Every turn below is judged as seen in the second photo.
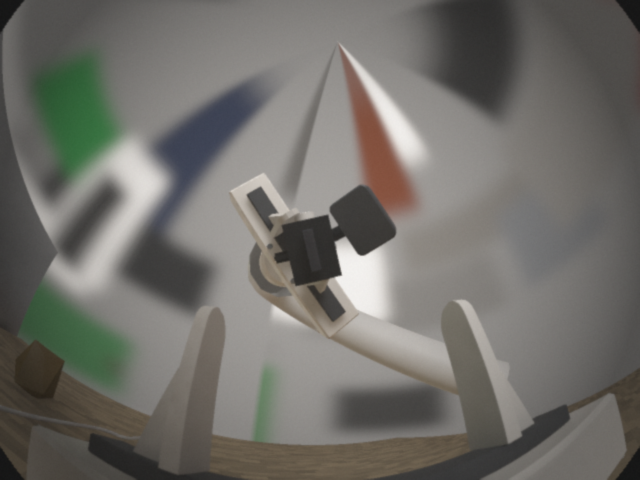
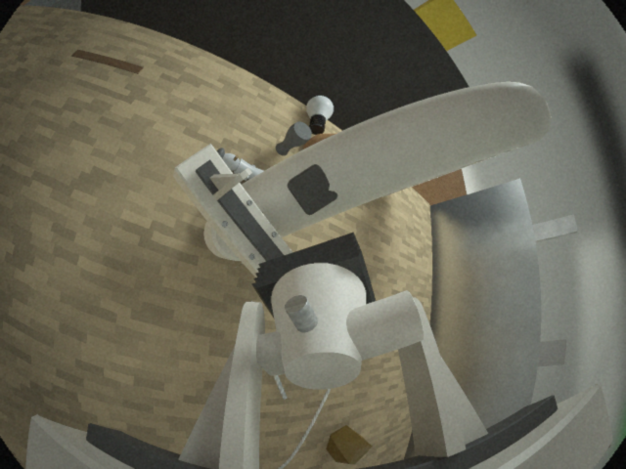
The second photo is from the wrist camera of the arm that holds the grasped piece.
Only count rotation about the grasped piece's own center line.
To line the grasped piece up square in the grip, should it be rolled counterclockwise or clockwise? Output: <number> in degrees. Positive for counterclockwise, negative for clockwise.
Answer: -21
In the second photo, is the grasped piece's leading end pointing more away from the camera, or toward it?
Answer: away
